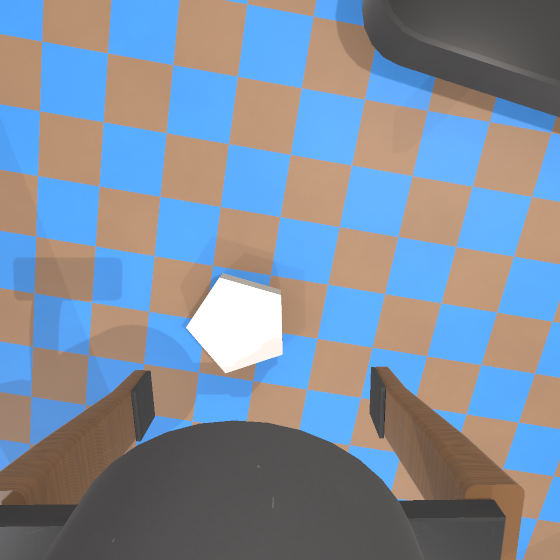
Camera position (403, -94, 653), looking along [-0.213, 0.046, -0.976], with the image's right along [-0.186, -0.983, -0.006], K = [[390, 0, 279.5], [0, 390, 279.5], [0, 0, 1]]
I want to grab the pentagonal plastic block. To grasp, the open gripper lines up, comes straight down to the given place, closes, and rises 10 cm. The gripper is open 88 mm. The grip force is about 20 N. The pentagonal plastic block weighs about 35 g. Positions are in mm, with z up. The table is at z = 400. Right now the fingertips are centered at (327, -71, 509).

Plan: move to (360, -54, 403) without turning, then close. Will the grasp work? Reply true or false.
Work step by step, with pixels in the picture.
Open fingertips: (168, 271) and (302, 269)
Their height above the table: 3 mm
Way in: clear.
The fingers overlap it by 11 mm from their tips.
They meet a corner or a slope.
That's too steep for friction to hold.
Answer: false

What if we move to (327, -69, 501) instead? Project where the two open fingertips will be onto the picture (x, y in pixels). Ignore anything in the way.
(156, 384) and (363, 381)

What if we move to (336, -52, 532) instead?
(74, 413) and (329, 409)

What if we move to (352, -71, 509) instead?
(137, 336) and (361, 332)

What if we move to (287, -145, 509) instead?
(348, 449) and (559, 446)
